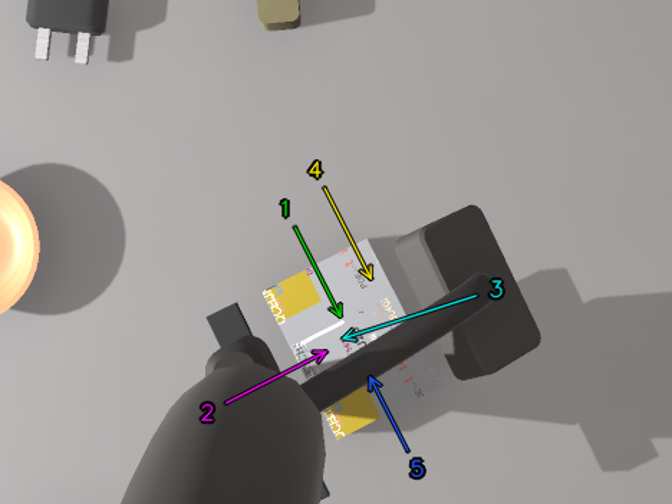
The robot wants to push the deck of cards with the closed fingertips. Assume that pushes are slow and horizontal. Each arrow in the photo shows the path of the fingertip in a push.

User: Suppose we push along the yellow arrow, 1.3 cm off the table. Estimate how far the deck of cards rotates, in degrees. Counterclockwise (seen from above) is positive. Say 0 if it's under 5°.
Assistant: -14
